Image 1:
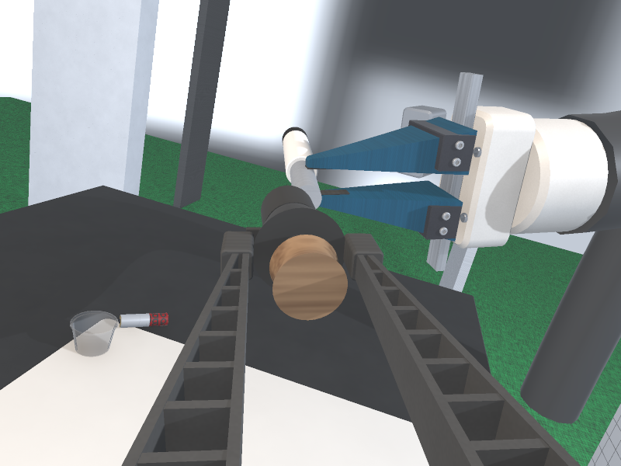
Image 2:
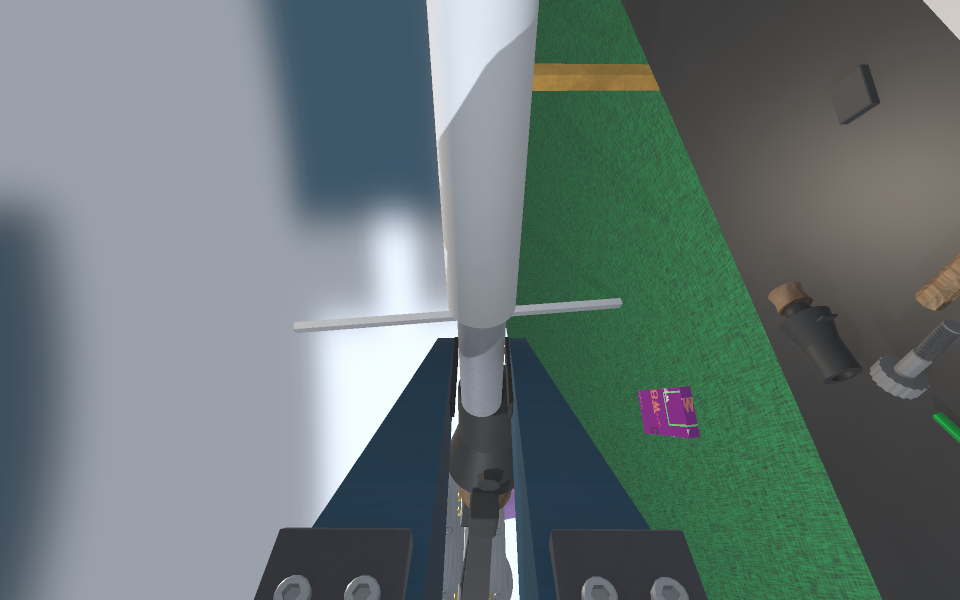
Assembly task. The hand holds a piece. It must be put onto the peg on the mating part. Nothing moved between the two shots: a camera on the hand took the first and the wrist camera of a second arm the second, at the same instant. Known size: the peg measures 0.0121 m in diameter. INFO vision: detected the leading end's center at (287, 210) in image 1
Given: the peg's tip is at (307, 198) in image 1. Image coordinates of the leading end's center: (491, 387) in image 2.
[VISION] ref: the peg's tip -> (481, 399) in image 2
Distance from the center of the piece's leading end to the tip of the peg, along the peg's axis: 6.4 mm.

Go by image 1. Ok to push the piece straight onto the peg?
Not yet. Swing the piece's rear end 4° left, pivoting on its leading end. Move the piece 9 mm right and 2 mm to the near side. Then push it straight on.
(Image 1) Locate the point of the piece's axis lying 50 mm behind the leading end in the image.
(303, 263)
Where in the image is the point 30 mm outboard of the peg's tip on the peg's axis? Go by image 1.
(313, 225)
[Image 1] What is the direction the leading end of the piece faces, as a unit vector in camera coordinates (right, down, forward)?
[-0.15, -0.38, 0.91]
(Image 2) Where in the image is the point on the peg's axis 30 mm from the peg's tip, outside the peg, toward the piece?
(481, 447)
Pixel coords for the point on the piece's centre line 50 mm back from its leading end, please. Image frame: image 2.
(486, 467)
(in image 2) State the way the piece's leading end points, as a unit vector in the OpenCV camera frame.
[0.02, -0.76, -0.65]
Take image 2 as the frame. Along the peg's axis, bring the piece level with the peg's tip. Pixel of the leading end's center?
(492, 375)
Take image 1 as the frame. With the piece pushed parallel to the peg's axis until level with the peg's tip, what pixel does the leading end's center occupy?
(286, 205)
